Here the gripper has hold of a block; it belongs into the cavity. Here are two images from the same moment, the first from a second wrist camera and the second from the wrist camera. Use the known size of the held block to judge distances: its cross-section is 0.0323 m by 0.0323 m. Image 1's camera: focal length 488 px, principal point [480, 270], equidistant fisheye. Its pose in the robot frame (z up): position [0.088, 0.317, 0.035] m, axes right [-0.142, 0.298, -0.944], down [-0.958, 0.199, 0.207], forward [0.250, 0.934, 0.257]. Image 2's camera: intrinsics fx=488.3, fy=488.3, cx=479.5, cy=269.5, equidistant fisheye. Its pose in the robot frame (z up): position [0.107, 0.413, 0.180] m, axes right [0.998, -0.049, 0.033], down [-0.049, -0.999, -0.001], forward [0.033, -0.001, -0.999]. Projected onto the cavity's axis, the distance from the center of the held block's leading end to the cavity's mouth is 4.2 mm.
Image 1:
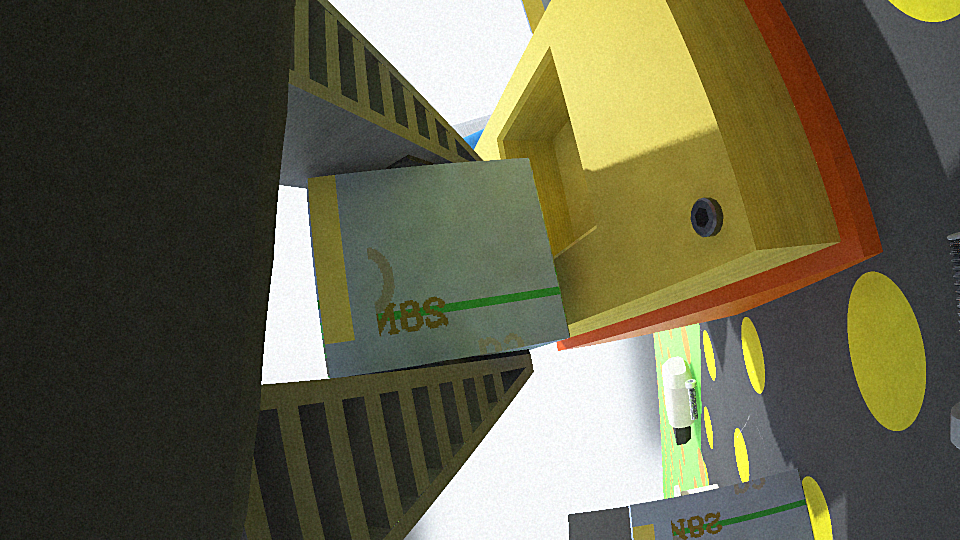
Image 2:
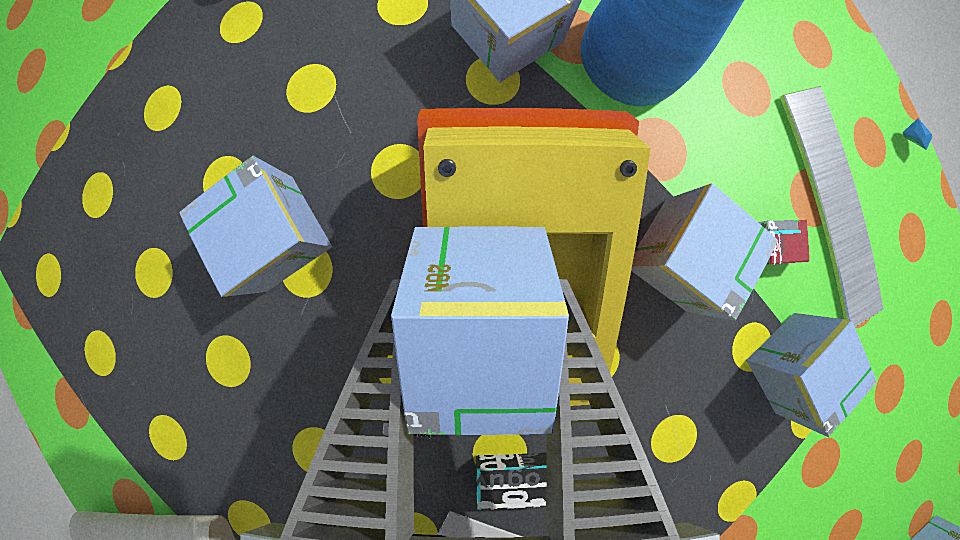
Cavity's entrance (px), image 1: [536, 173]
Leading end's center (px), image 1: [522, 267]
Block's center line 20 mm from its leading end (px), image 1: [423, 281]
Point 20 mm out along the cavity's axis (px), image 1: [438, 176]
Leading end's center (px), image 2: [479, 281]
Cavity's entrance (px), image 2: [542, 290]
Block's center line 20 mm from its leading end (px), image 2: [479, 326]
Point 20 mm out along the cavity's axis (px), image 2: [554, 335]
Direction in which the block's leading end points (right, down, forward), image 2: [0.00, -0.50, 0.87]
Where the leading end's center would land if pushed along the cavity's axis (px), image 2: [479, 273]
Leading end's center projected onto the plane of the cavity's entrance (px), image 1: [541, 265]
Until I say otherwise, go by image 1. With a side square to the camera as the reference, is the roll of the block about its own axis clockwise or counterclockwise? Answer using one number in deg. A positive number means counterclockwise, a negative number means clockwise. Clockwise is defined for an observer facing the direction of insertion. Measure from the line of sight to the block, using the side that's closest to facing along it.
12
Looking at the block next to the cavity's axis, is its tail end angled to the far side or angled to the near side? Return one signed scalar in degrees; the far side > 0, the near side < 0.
1
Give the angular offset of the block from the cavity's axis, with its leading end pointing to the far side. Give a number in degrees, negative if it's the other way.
-1
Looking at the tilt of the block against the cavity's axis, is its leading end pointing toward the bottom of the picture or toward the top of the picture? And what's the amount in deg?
3° up
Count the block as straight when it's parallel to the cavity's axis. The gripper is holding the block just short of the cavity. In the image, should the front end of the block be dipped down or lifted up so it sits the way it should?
down
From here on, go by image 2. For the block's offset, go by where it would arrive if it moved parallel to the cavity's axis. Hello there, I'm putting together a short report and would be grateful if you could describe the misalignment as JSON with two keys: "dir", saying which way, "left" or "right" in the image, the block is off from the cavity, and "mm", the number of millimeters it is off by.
{"dir": "left", "mm": 16.4}
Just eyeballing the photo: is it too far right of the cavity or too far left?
It's too far left.
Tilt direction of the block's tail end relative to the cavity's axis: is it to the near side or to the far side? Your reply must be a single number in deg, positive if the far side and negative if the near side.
-2
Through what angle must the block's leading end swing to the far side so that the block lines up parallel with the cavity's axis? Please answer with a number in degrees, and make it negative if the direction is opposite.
-2
